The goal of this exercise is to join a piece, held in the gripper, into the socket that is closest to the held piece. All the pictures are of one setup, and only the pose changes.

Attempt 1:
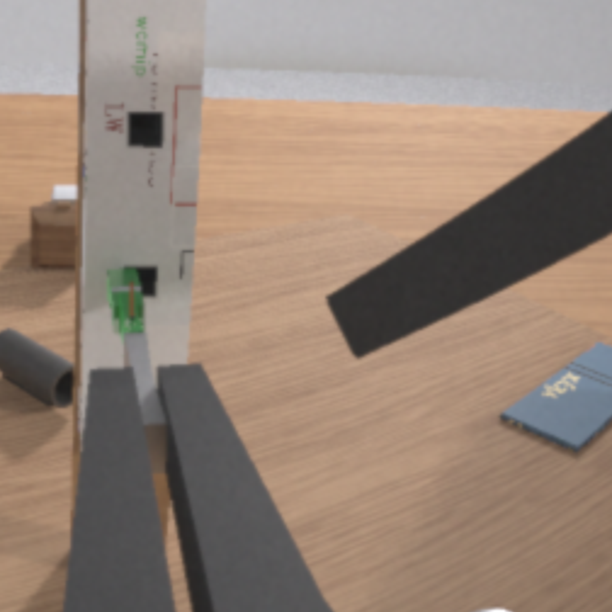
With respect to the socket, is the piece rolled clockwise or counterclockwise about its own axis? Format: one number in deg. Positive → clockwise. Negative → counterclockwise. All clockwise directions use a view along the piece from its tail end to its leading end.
-3
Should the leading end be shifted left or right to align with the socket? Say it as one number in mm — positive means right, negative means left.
3.3
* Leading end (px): (121, 281)
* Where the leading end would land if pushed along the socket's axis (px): (121, 281)

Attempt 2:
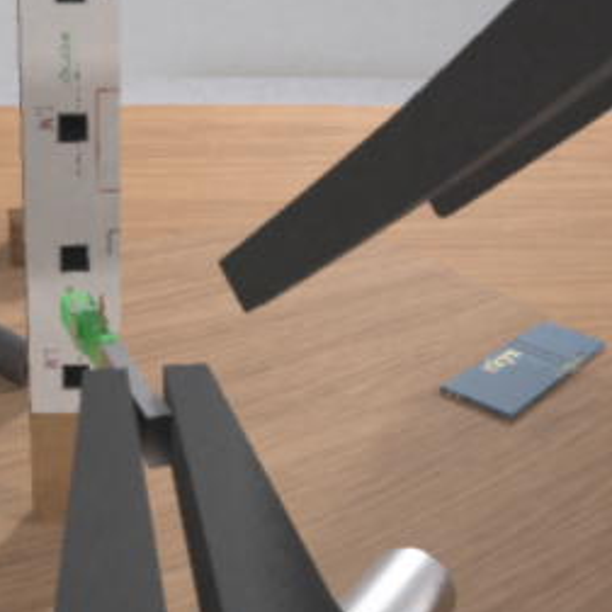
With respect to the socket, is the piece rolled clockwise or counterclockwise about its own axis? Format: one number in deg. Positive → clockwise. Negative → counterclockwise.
-1
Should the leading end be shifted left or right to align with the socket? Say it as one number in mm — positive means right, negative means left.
0.6
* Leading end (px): (74, 305)
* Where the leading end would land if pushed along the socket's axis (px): (70, 250)
